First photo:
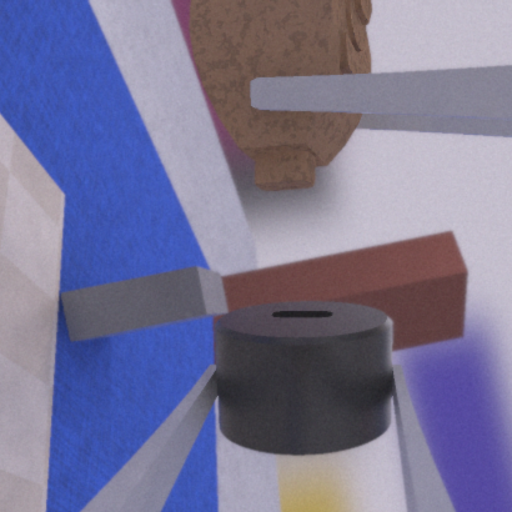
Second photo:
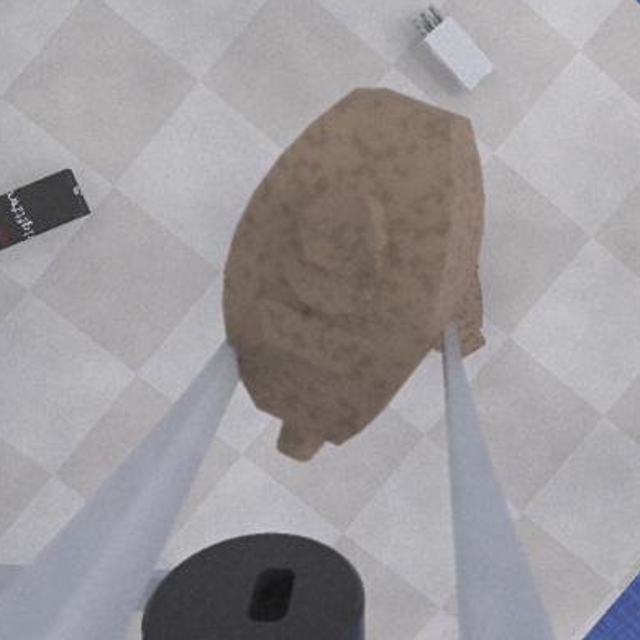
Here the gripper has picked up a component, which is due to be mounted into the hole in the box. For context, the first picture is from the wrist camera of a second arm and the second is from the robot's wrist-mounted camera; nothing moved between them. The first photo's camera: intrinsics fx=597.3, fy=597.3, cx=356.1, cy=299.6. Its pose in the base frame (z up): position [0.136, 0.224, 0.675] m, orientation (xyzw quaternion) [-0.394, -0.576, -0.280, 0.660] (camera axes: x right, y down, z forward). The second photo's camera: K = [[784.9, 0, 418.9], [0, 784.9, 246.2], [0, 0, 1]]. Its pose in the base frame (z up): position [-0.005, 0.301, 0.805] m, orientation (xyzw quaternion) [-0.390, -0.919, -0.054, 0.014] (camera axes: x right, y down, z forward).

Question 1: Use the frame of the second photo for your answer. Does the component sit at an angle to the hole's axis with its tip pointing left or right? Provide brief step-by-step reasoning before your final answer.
Tip at (304, 441)
50 mm back along its center line: (390, 180)
If it were straight, that would be at (296, 164)
The difference has a component of 92.2 px right
At about 6.19 px/mm, that's 92.2 / 6.19 = 14.9 mm
Its back end leans asin(14.9 / 50) = 17° that way, so its tip points left
Answer: left

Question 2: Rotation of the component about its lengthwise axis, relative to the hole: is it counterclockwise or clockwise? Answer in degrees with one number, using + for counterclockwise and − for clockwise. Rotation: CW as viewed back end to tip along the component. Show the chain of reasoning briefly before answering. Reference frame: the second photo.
Across its tip, its midline runs from (288, 433) to (320, 448)
Matched to the hole, that would run from (286, 436) to (321, 446)
So it's rolled about 16° clockwise
Answer: -16

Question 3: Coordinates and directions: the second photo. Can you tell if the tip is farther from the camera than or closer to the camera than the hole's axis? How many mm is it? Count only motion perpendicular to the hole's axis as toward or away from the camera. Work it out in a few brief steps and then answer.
The second photo: tip at (304, 441), hole at (272, 593)
The first photo: tip at (284, 185), hole at (302, 314)
Let g be the gap along the axis, d the offset away from the second photo's camera, and s the offset to the right in the second photo
s ≈ 6.7 mm
In the second photo it looks 24.3 mm out along the axis: 0.77 g + 0.63 d - 0.02 s = 24.3
In the first photo it looks -3.6 mm across the axis (right is positive): -1.0 d - 0.09 s = -3.6
Solving: g = 29.3 mm, d = 3.0 mm
Answer: 3.0 mm farther

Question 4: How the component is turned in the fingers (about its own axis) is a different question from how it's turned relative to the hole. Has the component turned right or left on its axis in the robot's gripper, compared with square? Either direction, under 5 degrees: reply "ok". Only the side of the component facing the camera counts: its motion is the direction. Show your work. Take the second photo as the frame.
Across its tip, its midline runs from (288, 433) to (320, 448)
Square in the fingers, that would run from (286, 436) to (321, 446)
So it's rolled about 16° left
Answer: left

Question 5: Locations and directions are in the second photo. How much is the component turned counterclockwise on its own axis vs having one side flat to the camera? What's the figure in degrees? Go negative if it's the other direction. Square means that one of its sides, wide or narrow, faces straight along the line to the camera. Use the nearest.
-14

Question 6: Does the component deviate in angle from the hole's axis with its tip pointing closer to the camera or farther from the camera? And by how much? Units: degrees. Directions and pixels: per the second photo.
4 degrees farther

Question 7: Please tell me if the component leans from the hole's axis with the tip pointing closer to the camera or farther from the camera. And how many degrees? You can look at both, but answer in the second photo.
4 degrees farther
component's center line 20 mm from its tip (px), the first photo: (286, 103)
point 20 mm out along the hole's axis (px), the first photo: (300, 227)
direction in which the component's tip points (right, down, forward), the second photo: [-0.32, 0.91, 0.26]
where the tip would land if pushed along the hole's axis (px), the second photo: (308, 578)
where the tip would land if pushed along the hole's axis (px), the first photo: (287, 308)
